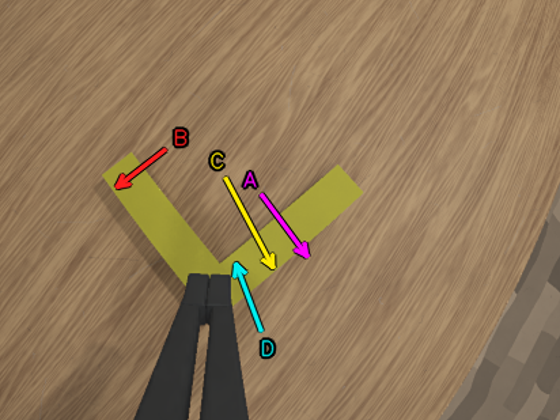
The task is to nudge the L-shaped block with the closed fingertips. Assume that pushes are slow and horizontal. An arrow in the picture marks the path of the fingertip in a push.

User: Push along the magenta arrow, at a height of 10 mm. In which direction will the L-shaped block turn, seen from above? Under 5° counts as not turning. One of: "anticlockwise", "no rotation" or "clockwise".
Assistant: clockwise

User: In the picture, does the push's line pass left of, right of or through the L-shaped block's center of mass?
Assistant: Right of it

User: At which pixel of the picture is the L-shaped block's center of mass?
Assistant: [226, 233]
